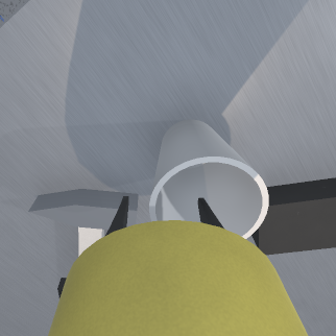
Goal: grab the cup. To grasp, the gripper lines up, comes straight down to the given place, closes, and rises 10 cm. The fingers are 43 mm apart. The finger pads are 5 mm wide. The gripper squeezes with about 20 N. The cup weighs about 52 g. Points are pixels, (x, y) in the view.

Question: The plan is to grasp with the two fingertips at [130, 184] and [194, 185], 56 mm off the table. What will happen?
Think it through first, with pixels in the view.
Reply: Way in: clear.
The fingers overlap it by 28 mm from their tips.
Width at the pads: 5 mm
Once gripped, the pads press on it about 10° from head-on.
Weight: about 52 g
Center of mass: [196, 169], 30 mm horizontally from the middle of where it's gripped
The pads can hold that.
Answer: It's held firmly, and lifts cleanly.
